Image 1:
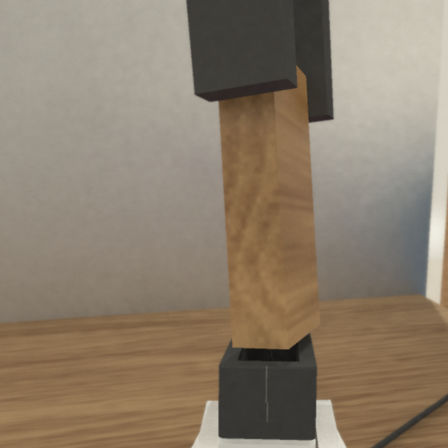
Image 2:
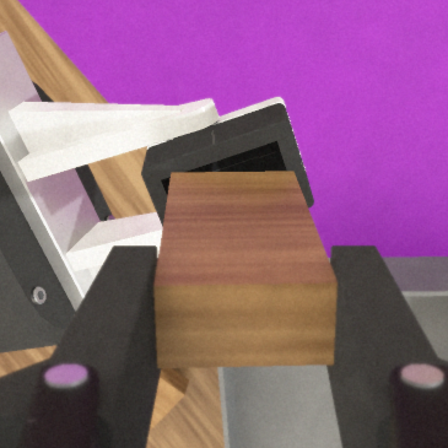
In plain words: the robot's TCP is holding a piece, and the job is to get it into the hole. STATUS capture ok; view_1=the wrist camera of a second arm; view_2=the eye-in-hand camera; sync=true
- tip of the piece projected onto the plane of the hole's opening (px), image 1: (280, 343)
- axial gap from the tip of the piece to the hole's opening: 2.4 mm
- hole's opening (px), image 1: (270, 343)
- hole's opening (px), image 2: (228, 188)

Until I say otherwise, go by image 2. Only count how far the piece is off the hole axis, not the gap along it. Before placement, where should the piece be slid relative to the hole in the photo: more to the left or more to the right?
It should be slid more to the left.

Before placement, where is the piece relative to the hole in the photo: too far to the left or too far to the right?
It's too far to the right.
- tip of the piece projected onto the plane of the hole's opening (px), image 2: (232, 198)

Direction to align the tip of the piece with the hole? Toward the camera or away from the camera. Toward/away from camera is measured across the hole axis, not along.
toward
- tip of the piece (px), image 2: (232, 201)
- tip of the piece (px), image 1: (280, 334)
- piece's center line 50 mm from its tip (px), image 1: (269, 146)

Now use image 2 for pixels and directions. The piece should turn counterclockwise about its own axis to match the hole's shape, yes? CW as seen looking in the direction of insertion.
yes

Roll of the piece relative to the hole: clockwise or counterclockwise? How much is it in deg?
clockwise, 19°
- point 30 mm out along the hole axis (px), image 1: (272, 230)
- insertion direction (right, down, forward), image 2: [-0.03, -0.48, 0.88]

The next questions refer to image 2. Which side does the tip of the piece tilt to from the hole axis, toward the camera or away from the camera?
away

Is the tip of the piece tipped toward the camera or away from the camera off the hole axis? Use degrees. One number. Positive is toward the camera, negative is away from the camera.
-5
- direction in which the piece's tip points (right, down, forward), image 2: [-0.04, -0.40, 0.91]

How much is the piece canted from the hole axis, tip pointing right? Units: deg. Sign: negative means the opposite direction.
-1
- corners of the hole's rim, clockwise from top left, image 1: (248, 329), (296, 330), (299, 361), (237, 360)
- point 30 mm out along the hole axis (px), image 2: (229, 238)

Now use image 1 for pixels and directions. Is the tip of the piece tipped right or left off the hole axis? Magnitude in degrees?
right, 4°
